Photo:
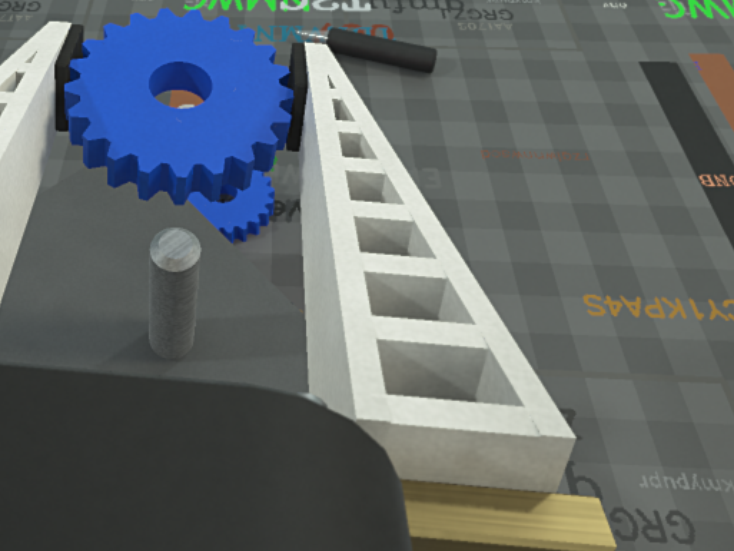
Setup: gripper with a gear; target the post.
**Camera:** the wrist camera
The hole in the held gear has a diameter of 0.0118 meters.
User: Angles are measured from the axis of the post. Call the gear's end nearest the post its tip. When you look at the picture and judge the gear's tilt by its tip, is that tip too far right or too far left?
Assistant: The tip is too far left.
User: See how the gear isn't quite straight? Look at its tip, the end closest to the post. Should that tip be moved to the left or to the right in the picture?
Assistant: Right
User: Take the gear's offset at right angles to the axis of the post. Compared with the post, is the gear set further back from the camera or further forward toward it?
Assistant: Further forward
